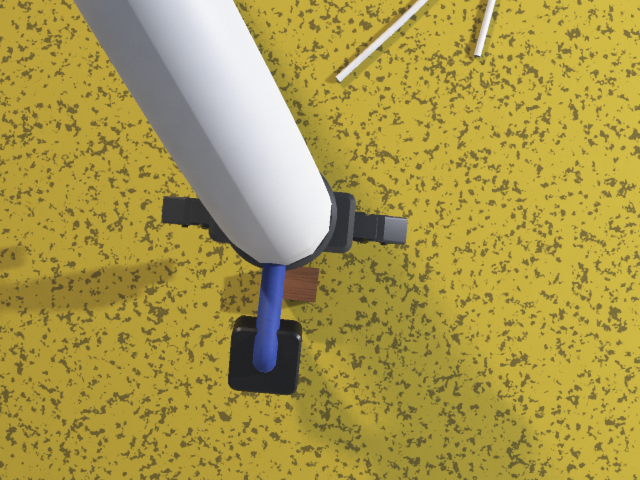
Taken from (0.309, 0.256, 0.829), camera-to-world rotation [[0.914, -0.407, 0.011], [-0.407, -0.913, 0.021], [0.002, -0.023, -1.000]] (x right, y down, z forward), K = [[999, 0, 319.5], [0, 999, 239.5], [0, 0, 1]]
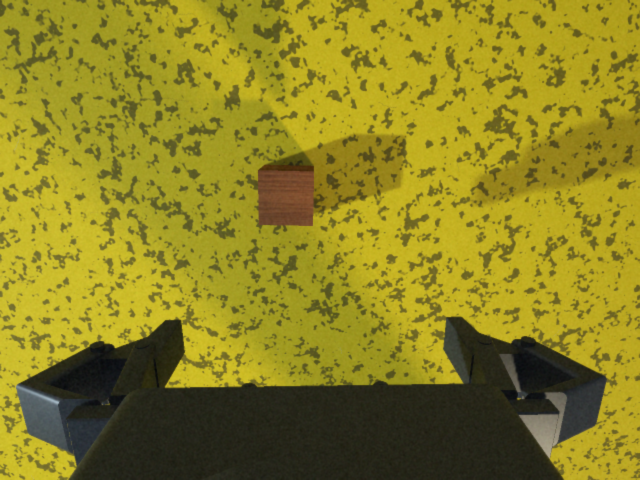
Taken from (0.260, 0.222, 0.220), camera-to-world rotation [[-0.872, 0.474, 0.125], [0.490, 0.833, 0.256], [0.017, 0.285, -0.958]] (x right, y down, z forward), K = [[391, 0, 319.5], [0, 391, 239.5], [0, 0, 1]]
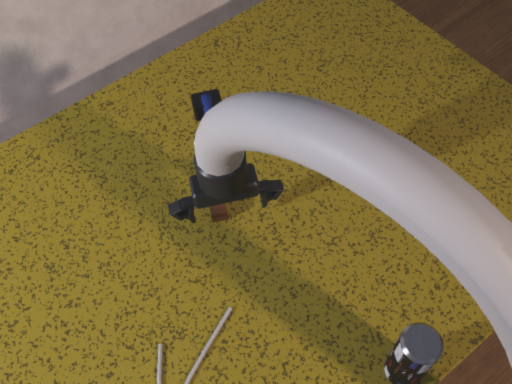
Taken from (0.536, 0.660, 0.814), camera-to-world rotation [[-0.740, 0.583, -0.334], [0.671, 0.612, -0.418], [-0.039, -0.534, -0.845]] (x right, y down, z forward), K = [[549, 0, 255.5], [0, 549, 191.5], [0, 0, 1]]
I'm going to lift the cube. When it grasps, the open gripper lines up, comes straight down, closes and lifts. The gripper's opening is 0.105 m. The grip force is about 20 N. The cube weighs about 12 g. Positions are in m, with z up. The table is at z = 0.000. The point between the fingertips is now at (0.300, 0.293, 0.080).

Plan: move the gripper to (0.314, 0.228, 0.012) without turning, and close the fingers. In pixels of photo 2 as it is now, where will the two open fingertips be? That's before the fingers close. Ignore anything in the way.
(130, 186) and (329, 184)

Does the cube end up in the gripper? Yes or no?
Yes
